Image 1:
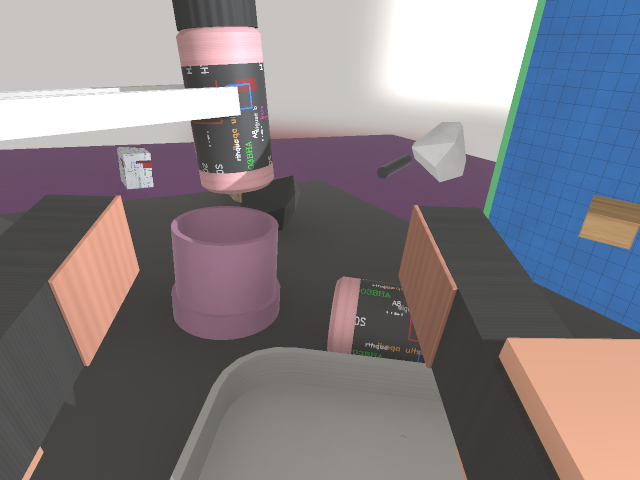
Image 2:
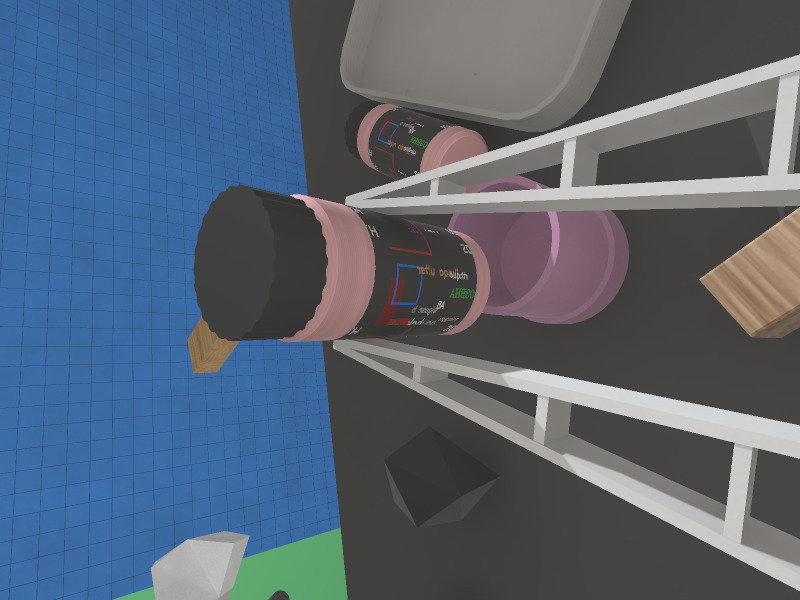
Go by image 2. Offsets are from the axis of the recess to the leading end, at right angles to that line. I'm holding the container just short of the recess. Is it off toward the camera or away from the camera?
It's off away from the camera.

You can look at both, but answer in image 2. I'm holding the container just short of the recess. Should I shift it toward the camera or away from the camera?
I should shift it toward the camera.

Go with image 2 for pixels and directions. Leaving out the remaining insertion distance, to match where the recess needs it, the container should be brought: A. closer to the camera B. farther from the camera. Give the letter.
A

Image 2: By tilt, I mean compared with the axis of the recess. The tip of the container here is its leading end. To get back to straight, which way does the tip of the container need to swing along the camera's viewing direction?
Toward the camera

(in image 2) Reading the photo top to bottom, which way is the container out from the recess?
Toward the bottom

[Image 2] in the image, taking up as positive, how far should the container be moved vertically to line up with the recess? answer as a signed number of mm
+14 mm

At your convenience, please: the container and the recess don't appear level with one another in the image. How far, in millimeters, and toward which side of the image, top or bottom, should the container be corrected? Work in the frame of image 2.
Toward the top, 14 mm
